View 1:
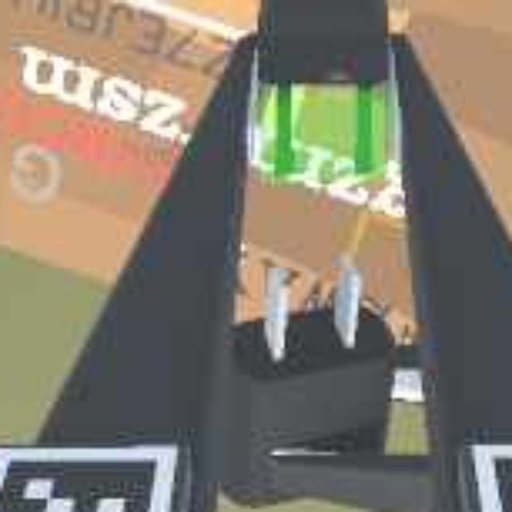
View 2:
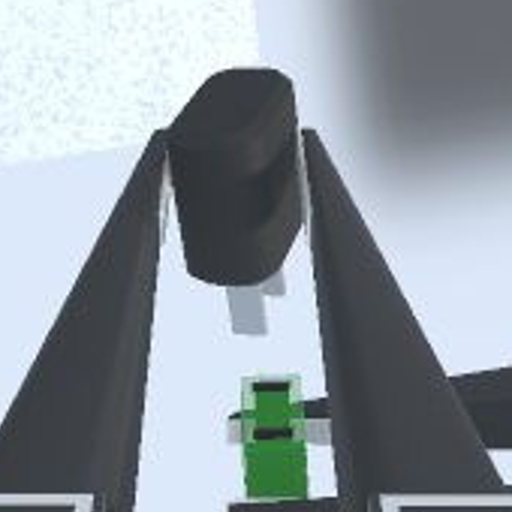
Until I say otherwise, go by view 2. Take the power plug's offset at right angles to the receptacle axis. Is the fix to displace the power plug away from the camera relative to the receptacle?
No
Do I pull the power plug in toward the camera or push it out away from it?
Pull it in toward the camera, 1.6 mm.
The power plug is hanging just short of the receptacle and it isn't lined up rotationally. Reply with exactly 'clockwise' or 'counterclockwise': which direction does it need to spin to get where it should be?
counterclockwise
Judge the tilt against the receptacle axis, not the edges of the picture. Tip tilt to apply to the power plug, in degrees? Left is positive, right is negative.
+4°
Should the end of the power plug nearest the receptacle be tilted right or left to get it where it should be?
left
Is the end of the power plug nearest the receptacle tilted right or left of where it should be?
right
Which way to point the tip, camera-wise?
Away from the camera.
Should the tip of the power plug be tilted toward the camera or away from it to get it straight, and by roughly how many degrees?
Away from the camera, 5°
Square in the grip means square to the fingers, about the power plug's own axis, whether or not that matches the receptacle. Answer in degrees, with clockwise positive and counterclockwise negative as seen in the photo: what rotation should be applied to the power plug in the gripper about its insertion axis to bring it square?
-18°
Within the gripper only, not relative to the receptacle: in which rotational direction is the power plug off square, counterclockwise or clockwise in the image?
Clockwise
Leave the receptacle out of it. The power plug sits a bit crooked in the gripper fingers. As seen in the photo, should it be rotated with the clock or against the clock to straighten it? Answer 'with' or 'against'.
against
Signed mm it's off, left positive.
1.0 mm
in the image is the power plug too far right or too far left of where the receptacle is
too far left
